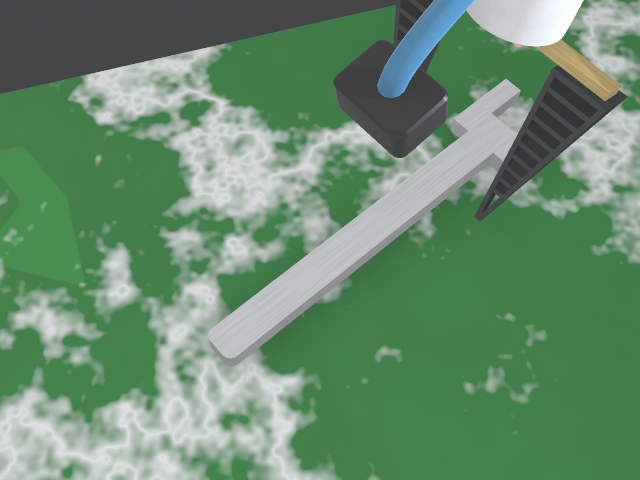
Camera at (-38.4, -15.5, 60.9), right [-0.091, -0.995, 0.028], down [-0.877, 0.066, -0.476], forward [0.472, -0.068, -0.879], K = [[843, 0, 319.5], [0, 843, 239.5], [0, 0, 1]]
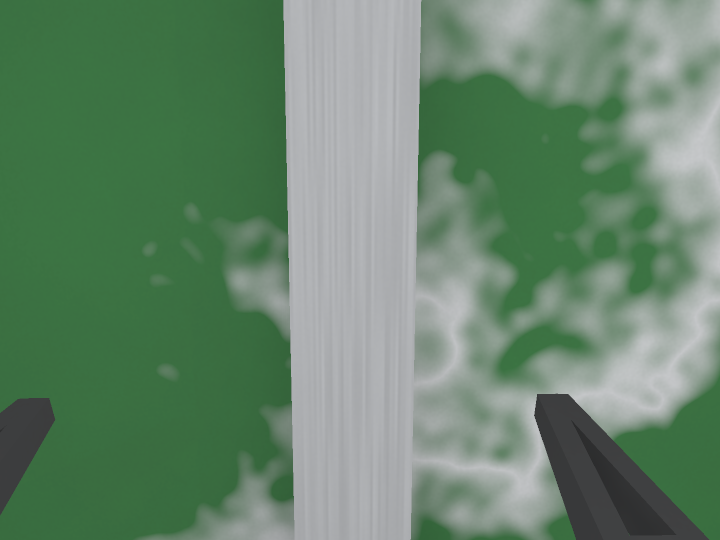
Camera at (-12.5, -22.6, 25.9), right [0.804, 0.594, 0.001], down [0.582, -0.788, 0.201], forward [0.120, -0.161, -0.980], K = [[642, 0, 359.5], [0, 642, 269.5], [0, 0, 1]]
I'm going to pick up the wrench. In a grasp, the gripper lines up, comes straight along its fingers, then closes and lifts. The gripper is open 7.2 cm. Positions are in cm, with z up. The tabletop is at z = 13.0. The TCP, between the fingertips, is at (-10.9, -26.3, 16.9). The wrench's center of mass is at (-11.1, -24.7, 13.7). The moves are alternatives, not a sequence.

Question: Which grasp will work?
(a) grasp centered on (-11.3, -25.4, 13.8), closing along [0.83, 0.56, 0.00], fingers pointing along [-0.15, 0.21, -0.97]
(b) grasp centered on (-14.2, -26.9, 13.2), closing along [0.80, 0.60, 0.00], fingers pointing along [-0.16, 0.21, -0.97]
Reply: (a)

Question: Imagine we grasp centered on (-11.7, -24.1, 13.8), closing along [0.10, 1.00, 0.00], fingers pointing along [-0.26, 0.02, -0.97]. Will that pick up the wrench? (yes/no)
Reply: no

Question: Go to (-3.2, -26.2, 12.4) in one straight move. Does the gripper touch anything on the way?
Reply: Yes

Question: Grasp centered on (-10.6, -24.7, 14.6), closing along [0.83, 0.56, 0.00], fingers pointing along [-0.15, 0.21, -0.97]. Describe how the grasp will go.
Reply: The fingers miss it, and close on air.

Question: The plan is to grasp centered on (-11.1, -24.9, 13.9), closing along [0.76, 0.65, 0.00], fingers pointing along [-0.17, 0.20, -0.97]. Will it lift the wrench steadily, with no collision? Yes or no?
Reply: Yes

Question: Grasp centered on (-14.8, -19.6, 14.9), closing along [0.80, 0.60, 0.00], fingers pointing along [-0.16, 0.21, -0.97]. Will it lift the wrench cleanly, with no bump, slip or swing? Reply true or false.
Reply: false

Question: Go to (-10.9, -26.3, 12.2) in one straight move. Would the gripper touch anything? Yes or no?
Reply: Yes

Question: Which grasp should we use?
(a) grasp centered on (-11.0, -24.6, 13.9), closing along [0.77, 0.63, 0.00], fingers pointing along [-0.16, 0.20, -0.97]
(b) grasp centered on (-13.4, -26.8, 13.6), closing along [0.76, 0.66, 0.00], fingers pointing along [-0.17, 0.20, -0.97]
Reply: (a)

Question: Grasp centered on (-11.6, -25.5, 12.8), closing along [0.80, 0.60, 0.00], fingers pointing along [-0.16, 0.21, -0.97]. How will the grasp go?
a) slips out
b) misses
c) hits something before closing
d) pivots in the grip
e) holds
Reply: c
